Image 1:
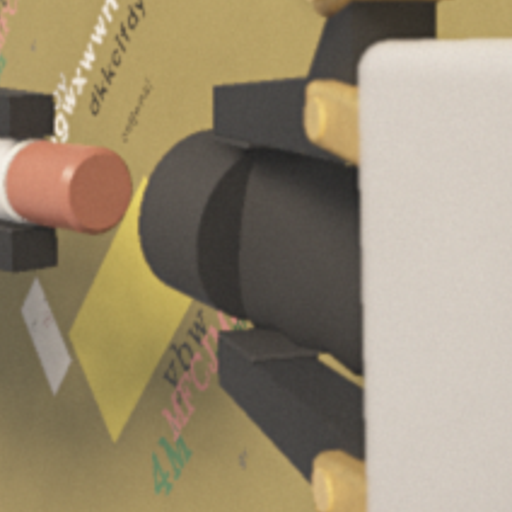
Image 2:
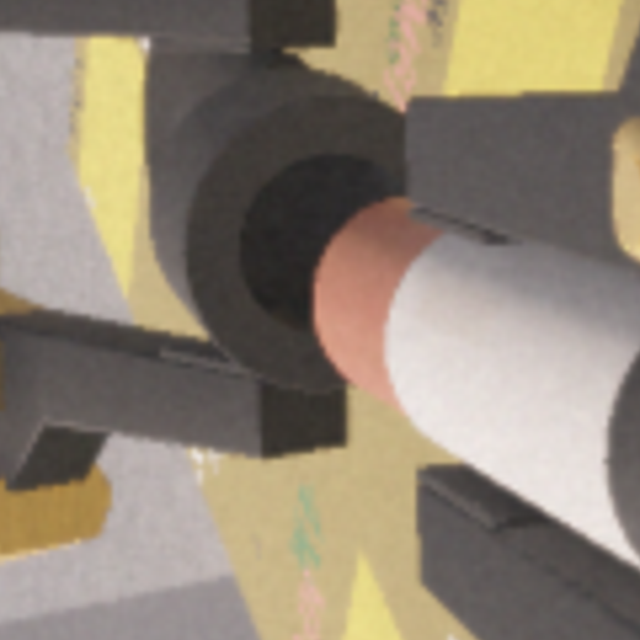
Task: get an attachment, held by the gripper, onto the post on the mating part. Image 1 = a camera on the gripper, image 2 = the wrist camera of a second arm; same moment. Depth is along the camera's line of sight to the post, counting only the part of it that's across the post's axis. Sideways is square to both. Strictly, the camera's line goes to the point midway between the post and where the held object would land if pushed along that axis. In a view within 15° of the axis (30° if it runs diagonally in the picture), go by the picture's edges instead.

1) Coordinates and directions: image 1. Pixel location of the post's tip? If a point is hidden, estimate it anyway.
[100, 191]

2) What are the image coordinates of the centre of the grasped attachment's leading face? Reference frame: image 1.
[205, 210]

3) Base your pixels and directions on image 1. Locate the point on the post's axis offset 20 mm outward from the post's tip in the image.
[167, 201]

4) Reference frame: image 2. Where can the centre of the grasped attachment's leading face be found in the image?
[329, 244]

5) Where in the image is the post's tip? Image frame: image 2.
[408, 296]

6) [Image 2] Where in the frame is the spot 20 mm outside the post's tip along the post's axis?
[338, 265]

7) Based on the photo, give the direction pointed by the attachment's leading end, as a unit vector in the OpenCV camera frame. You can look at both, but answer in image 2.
[0.24, 0.10, -0.97]

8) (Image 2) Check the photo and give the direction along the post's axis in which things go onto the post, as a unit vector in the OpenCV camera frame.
[0.23, -0.03, -0.97]

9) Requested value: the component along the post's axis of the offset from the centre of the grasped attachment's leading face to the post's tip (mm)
28 mm

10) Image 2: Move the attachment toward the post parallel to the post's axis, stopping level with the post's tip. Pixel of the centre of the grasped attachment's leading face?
[425, 285]

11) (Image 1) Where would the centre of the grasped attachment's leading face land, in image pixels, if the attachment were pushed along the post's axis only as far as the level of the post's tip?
[107, 195]

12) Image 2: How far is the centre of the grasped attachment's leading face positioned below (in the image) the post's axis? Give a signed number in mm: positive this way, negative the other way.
-1

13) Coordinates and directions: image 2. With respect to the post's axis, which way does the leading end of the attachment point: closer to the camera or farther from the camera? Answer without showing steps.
farther

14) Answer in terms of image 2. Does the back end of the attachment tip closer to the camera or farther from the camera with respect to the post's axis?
closer

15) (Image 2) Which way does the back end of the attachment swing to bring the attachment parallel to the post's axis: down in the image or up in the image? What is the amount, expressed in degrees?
down, 7°

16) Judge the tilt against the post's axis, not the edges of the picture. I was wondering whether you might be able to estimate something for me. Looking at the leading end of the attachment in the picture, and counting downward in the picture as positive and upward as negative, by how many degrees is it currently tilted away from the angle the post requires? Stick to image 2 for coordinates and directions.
+7°

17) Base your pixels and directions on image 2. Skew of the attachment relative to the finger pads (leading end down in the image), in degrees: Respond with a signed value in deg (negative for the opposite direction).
7

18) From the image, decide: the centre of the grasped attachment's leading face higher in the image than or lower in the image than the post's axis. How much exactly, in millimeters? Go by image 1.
0 mm
